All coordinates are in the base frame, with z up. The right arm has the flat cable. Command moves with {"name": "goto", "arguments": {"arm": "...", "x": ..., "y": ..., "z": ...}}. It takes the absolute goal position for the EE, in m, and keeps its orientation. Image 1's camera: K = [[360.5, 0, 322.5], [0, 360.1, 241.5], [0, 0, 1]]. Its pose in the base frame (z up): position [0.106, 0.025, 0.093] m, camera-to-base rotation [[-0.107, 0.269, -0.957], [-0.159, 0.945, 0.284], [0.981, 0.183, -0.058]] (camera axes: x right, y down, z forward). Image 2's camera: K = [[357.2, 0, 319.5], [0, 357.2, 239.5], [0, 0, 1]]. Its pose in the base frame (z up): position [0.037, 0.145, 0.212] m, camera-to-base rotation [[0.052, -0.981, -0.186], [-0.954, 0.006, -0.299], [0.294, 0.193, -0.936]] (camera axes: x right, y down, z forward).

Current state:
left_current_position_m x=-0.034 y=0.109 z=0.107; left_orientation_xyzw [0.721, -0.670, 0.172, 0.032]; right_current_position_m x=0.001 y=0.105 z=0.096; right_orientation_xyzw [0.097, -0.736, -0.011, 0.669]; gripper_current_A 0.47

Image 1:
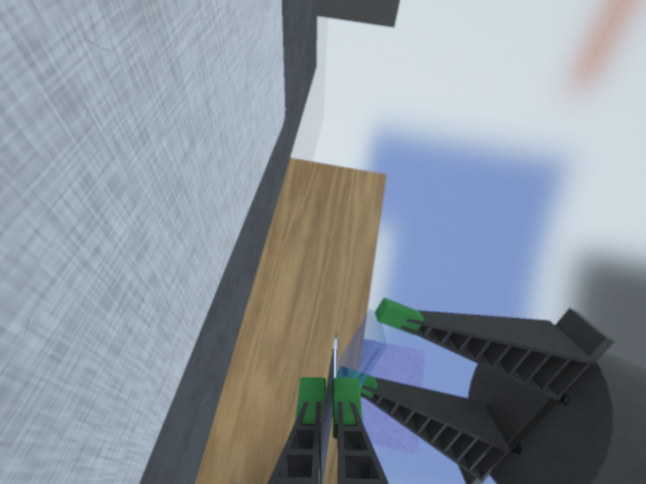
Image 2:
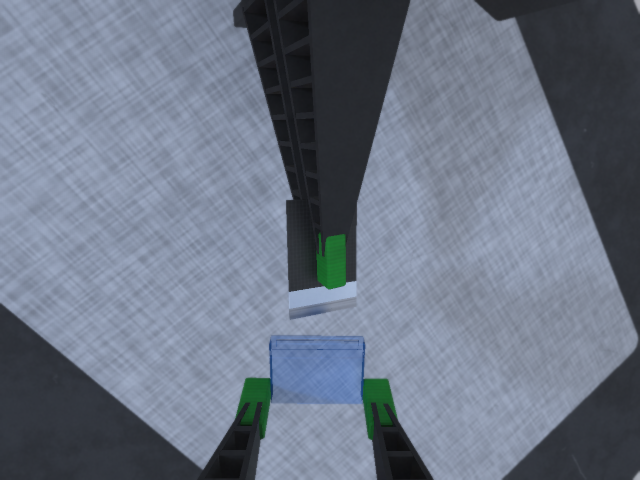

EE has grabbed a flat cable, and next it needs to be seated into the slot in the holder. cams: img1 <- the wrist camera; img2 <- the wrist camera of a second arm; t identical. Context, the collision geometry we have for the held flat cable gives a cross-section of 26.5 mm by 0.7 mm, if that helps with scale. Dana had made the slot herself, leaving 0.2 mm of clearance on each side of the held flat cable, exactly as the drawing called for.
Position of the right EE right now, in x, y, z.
x=0.001 y=0.105 z=0.096

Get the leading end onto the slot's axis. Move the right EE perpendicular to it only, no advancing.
{"name": "goto", "arguments": {"arm": "right", "x": 0.000, "y": 0.111, "z": 0.107}}
